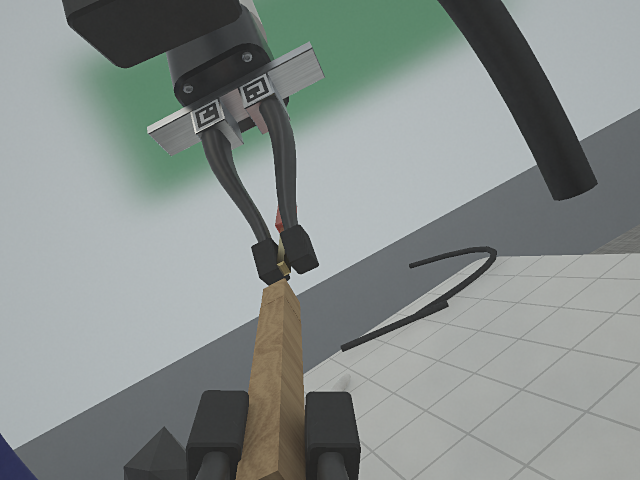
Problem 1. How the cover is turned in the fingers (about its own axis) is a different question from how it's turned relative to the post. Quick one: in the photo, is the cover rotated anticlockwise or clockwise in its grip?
It's rotated anticlockwise in its grip.
